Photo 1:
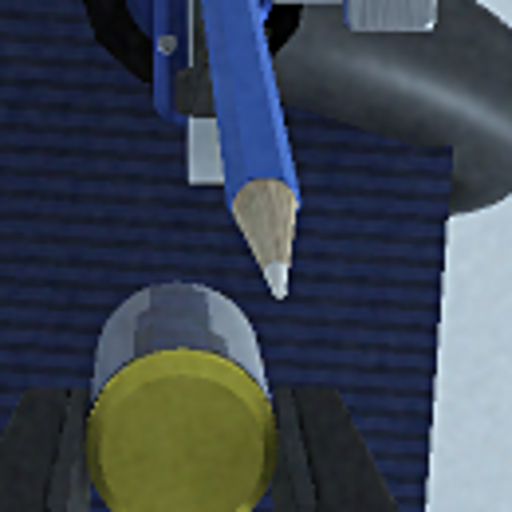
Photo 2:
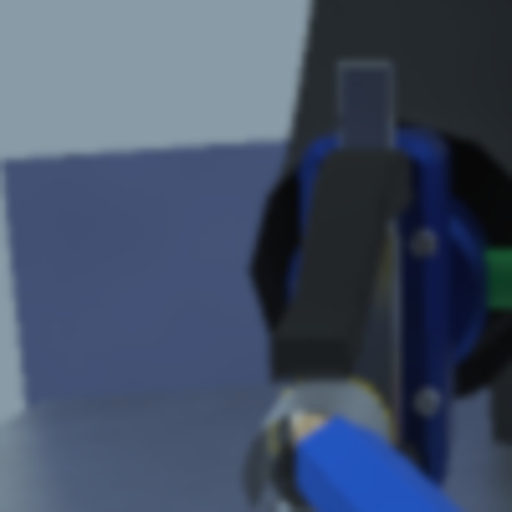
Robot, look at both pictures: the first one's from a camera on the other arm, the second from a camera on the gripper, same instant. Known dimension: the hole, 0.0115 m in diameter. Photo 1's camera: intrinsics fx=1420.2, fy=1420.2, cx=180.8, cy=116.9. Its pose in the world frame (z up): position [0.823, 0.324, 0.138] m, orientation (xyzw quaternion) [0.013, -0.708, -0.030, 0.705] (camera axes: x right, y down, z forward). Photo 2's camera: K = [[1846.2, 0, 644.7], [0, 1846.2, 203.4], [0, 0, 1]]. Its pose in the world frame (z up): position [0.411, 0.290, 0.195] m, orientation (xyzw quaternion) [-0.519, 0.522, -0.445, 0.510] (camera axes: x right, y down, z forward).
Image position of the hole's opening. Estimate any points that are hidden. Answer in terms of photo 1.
(177, 361)
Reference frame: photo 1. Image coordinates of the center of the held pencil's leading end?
(280, 296)
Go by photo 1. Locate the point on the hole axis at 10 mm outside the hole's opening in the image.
(176, 335)
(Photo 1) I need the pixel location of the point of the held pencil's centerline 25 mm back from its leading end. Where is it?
(263, 199)
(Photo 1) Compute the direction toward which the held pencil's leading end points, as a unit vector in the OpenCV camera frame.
[0.04, 0.46, -0.89]
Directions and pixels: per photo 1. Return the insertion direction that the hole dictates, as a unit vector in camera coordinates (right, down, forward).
[0.02, 0.15, -0.99]
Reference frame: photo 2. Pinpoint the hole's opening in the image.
(311, 476)
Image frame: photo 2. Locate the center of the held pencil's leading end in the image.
(296, 416)
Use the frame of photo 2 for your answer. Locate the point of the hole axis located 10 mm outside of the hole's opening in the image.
(302, 495)
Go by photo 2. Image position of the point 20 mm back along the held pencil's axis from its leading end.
(332, 454)
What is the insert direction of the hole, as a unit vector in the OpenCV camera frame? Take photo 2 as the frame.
[-0.07, -0.11, 0.99]
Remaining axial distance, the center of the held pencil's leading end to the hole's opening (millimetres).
23 mm
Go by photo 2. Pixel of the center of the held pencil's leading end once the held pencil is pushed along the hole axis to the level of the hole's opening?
(316, 379)
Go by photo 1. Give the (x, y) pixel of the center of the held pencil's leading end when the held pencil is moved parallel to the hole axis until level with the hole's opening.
(297, 350)
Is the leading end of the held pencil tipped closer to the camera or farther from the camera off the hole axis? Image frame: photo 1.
Farther
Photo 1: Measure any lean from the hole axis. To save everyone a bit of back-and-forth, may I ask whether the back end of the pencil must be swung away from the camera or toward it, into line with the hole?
Away
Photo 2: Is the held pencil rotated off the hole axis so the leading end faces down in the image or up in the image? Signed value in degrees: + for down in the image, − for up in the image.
-1
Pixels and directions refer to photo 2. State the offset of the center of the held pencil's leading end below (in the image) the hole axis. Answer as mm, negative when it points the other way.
-14
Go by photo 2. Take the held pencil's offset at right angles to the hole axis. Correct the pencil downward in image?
Yes
